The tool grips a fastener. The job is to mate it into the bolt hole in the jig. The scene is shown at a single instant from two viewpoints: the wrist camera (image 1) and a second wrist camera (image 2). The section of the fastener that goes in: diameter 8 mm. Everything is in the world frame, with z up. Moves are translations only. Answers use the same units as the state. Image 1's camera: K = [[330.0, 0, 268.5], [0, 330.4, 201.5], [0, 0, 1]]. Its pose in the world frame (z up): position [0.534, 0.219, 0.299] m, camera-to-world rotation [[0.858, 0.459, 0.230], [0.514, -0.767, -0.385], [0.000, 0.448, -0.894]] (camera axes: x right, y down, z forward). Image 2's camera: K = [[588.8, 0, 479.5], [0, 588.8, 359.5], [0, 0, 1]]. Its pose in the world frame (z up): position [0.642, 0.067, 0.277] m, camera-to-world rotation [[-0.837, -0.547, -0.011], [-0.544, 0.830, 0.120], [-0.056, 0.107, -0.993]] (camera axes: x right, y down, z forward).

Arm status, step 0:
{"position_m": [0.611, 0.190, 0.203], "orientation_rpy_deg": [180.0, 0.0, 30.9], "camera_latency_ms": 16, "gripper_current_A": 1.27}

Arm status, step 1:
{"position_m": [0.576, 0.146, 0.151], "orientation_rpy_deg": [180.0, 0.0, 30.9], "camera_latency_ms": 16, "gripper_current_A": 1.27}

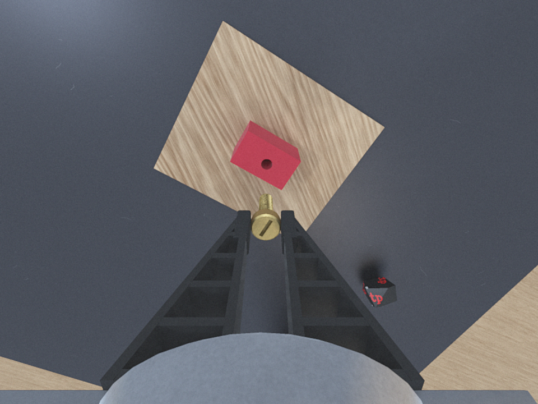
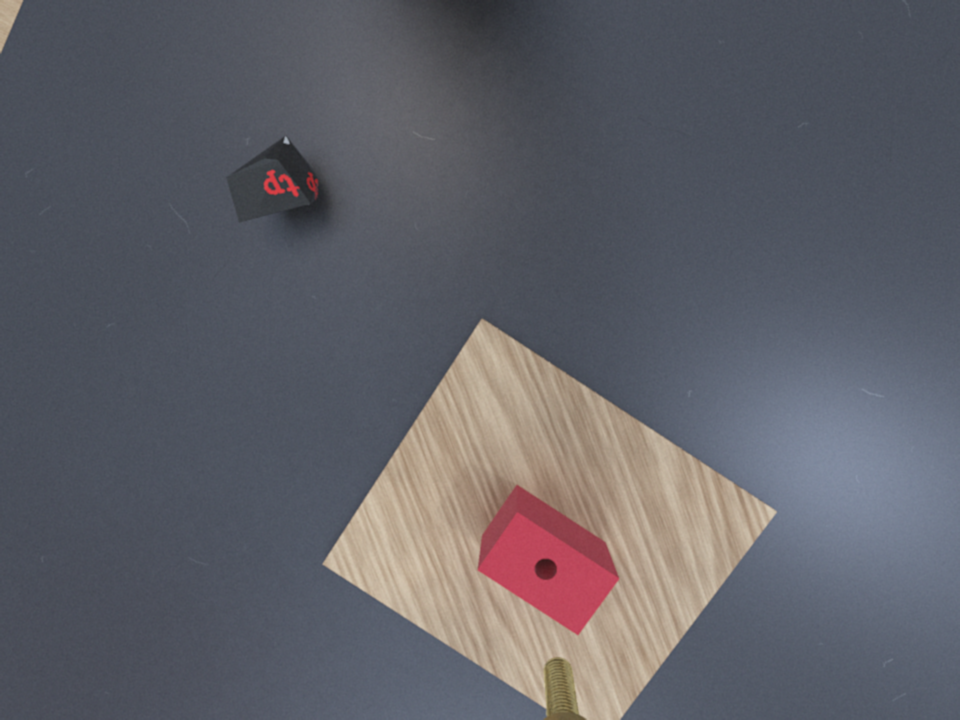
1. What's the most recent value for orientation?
[180.0, 0.0, 30.9]

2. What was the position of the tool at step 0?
[0.611, 0.190, 0.203]

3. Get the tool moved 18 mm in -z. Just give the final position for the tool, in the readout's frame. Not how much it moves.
[0.576, 0.146, 0.133]
